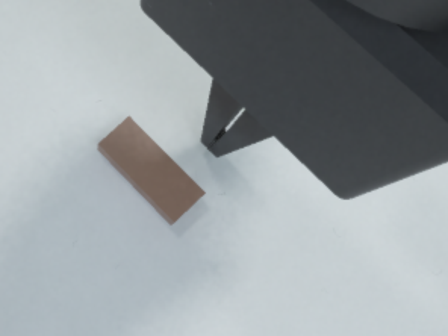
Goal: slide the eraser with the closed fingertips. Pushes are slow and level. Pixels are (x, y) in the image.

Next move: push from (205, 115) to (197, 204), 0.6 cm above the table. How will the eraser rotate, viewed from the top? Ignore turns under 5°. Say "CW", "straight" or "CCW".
CW
